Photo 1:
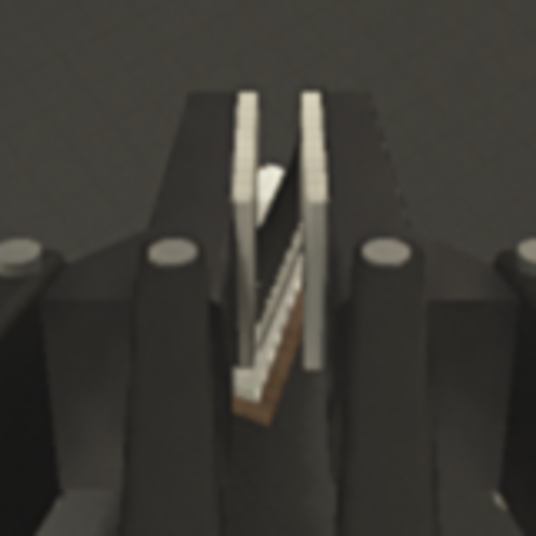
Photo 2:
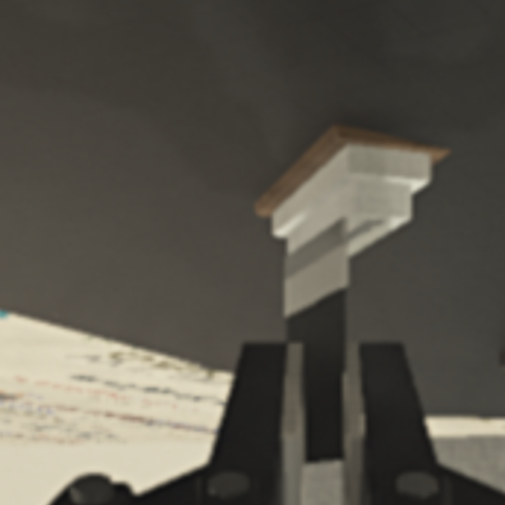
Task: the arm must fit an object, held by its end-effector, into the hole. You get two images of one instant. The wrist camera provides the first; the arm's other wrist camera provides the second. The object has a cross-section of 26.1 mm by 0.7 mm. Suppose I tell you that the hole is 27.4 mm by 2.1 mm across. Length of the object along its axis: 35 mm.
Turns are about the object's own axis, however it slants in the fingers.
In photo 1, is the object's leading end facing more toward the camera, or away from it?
away

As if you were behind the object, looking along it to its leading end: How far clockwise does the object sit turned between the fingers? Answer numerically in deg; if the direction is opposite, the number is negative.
20

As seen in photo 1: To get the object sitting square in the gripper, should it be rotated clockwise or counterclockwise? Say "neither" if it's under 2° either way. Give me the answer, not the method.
counterclockwise
